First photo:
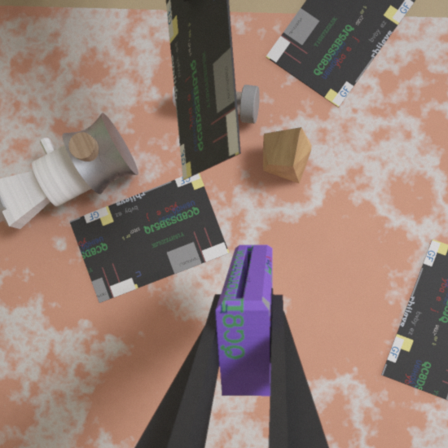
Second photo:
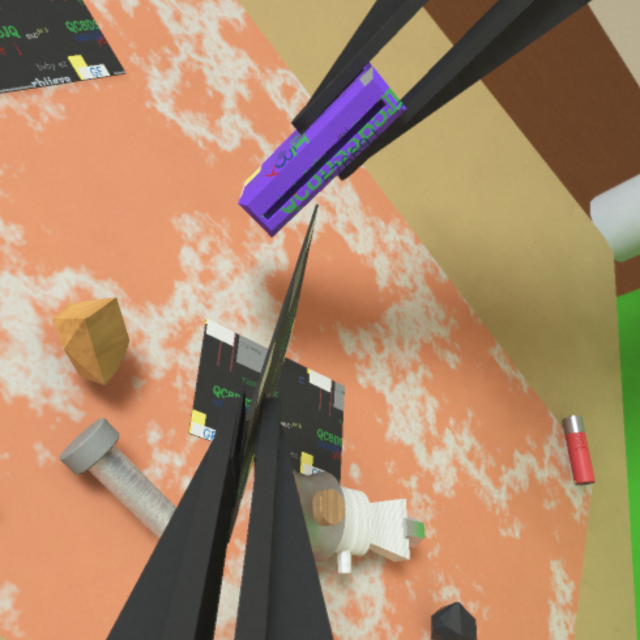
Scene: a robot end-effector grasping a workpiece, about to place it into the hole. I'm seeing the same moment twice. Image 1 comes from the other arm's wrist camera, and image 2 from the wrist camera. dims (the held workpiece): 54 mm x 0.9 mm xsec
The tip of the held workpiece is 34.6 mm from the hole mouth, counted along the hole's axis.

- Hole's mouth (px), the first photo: [245, 267]
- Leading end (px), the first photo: [208, 168]
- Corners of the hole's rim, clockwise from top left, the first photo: [247, 245], [252, 245], [242, 298], [235, 298]
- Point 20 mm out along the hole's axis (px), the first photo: [243, 218]
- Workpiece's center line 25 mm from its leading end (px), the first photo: [202, 105]
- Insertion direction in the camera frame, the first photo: [0.00, 0.90, 0.43]
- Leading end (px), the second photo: [302, 276]
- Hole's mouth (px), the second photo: [321, 163]
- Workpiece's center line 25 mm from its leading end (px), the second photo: [287, 325]
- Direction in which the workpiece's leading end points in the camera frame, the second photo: [0.19, -0.73, 0.65]
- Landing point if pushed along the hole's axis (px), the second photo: [303, 242]
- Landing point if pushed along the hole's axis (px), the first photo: [213, 248]
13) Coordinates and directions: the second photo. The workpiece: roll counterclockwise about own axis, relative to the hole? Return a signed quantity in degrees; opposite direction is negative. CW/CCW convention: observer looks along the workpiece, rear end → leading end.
+35
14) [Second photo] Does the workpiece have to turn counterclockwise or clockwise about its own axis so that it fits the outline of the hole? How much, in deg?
Clockwise, 35 degrees
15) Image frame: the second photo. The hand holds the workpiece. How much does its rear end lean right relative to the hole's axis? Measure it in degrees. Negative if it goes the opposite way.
-10
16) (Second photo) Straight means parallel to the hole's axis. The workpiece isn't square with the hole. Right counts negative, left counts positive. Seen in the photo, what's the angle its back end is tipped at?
10°
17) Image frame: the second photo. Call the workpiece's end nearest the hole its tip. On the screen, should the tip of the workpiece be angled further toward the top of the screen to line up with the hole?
No
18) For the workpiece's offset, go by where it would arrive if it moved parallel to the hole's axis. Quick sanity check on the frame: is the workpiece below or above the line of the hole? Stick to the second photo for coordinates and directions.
Below
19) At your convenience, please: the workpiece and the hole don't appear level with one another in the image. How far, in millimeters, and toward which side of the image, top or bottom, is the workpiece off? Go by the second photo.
Toward the bottom, 28.3 mm
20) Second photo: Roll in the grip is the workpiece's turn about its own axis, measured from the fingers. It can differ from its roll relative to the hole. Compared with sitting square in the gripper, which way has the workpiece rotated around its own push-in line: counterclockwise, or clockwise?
It has rotated clockwise, by 8 degrees.
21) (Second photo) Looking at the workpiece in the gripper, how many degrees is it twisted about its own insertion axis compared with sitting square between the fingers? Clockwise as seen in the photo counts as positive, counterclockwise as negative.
8°
